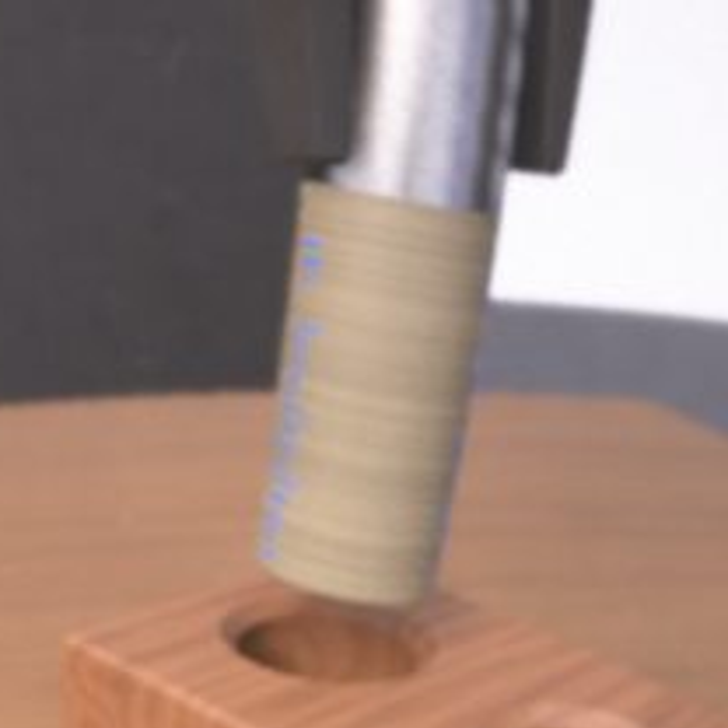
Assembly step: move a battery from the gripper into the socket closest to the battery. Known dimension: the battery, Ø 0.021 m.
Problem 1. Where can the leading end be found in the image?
(344, 573)
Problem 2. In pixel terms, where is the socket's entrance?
(328, 635)
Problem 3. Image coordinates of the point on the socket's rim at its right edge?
(420, 646)
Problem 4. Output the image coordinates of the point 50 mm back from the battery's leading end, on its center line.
(411, 136)
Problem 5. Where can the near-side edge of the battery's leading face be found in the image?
(342, 602)
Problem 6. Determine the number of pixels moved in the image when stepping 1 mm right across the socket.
8.6
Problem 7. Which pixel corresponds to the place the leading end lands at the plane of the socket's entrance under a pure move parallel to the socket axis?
(339, 632)
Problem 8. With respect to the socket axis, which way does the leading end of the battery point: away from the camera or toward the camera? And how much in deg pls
Toward, 3 deg
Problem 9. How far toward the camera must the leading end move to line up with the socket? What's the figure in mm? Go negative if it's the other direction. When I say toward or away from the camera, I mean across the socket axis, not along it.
1.2
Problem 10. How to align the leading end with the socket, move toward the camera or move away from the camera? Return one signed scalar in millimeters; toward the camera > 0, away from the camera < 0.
1.2
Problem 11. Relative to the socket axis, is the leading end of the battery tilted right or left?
Left
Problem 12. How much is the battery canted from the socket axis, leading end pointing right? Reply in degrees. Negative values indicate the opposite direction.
-5
